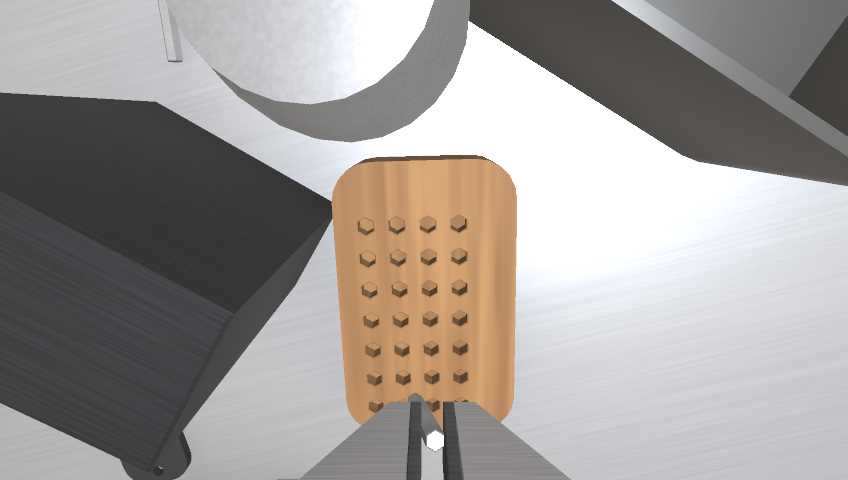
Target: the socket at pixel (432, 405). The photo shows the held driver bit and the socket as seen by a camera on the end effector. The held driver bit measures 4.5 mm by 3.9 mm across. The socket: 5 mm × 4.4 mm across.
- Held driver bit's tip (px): (414, 400)
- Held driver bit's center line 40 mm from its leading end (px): (435, 440)
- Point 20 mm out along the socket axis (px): (433, 447)
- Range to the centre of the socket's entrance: 16.0 cm
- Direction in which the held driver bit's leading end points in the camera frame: [-0.12, 0.12, 0.98]
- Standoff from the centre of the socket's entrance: 1.06 cm
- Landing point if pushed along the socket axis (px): (415, 380)
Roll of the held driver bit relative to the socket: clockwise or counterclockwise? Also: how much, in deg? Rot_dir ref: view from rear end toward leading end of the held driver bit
Clockwise, 2°
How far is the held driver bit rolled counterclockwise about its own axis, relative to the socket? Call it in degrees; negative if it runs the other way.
-2
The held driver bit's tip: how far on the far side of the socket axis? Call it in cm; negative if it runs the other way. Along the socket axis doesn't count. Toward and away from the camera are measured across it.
-0.85
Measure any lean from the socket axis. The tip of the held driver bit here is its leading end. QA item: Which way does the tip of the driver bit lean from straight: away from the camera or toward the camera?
The tip leans 21° away from the camera.
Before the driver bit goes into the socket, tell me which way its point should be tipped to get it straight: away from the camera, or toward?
Toward
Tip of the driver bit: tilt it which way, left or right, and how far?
7° to the right
